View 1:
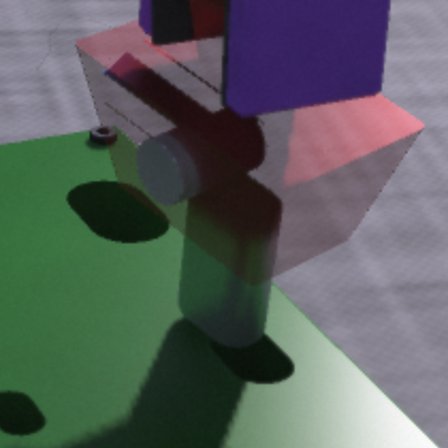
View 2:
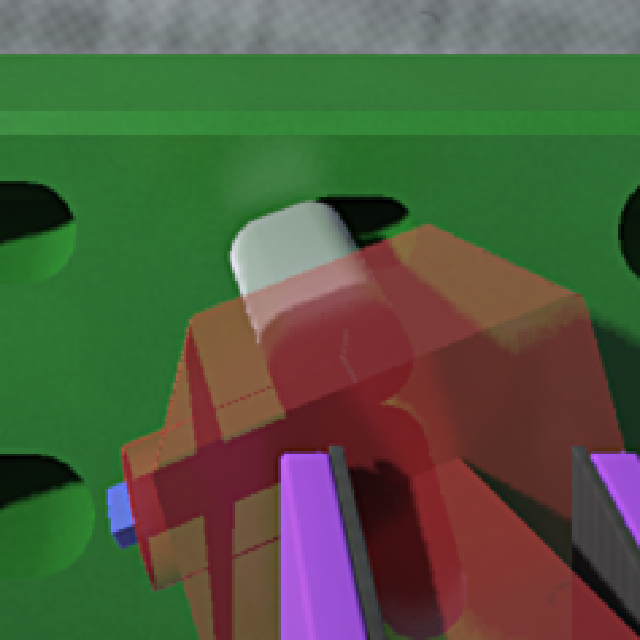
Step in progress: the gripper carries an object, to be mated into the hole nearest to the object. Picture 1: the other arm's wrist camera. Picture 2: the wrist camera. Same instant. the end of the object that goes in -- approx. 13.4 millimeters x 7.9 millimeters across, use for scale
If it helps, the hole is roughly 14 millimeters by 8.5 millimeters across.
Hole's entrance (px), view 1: (252, 355)
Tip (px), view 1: (220, 318)
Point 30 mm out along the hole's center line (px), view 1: (264, 146)
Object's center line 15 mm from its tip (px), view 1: (231, 227)
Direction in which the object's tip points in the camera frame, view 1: [-0.17, 0.70, 0.69]
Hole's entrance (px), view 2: (356, 232)
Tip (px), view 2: (286, 242)
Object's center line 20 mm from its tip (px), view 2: (344, 369)
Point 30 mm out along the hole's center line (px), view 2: (426, 439)
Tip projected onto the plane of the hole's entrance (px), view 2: (285, 236)
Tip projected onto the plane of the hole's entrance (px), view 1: (220, 325)
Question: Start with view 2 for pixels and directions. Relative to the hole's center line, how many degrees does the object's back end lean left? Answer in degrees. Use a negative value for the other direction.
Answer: -8
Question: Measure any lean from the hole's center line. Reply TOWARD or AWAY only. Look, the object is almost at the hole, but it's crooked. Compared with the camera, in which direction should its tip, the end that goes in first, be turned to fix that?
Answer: AWAY
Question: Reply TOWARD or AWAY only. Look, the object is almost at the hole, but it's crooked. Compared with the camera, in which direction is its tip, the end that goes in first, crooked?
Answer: TOWARD
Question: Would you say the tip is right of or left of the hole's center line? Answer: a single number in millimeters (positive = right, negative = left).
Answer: -8.0
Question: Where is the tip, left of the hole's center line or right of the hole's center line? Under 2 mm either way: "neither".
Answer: Left
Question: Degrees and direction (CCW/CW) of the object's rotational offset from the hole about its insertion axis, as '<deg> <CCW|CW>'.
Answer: 16 CCW
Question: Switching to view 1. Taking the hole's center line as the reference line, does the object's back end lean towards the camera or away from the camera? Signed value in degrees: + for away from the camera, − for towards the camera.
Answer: -8
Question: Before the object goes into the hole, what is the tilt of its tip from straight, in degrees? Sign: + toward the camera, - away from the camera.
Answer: -8°
